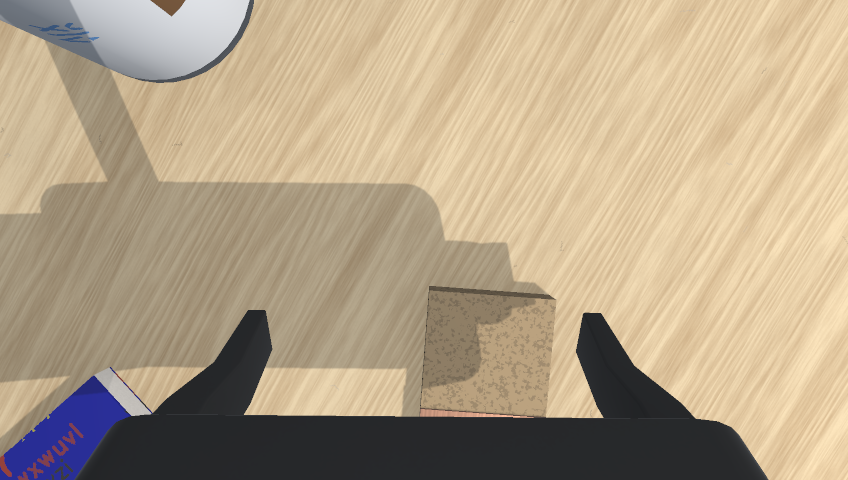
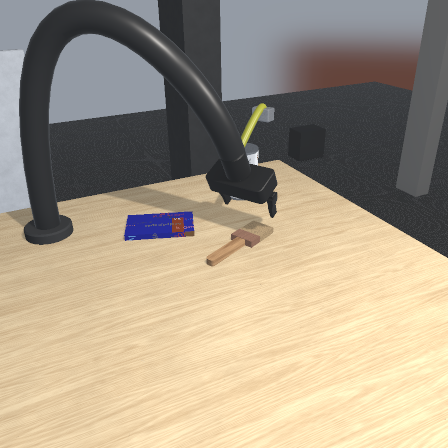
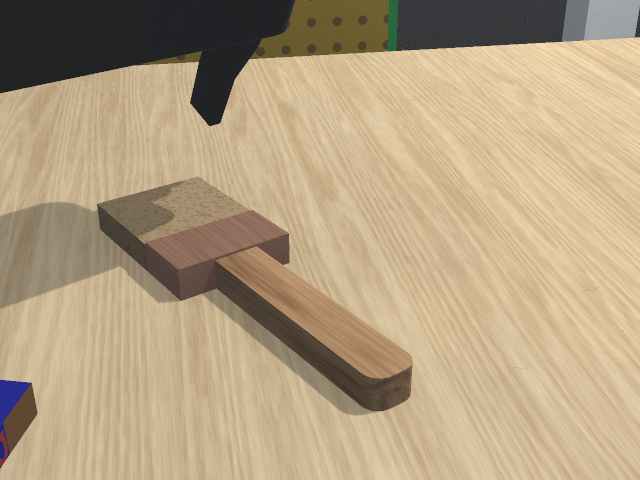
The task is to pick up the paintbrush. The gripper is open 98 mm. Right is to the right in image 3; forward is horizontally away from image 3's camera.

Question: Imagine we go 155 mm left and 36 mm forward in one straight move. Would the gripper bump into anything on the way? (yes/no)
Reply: yes
